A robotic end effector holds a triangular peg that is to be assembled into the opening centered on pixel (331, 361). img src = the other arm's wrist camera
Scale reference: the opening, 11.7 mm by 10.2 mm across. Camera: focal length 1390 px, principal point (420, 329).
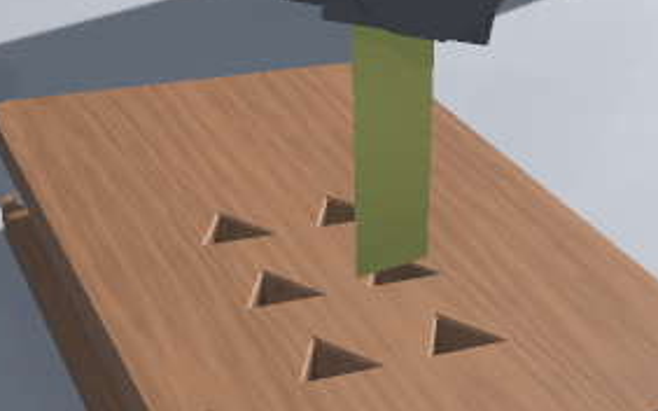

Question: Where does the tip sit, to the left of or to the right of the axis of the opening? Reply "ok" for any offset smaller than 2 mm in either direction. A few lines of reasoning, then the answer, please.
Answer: Tip at (383, 253), opening at (331, 361)
Gap along the axis ≈ 14.1 mm
Pushed straight in, it lands at (379, 336)
Its miss has a component of 47.0 px right
Scale that way ≈ 6.71 px/mm
Offset = 47.0 / 6.71 = 7.0 mm
So: right
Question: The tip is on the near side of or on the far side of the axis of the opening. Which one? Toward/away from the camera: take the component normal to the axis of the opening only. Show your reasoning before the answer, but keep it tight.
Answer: Tip at (383, 253), opening at (331, 361)
Gap along the axis ≈ 14.1 mm
Pushed straight in, it lands at (379, 336)
Its miss has a component of 26.4 px to the far side
Scale that way ≈ 3.51 px/mm
Offset = 26.4 / 3.51 = 7.5 mm
So: far side
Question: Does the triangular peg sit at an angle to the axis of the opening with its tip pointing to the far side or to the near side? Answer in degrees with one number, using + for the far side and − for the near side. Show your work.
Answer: If it were straight, the triangular peg would be seen about 62° from end-on
It's seen about 48° from end-on
Its rear end leans 62 - 48 = 14° to the near side, so its tip points to the far side
So: 14
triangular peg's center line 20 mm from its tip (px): (383, 145)
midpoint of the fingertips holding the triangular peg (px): (385, 22)
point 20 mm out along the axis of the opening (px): (334, 239)
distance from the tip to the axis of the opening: 10.3 mm
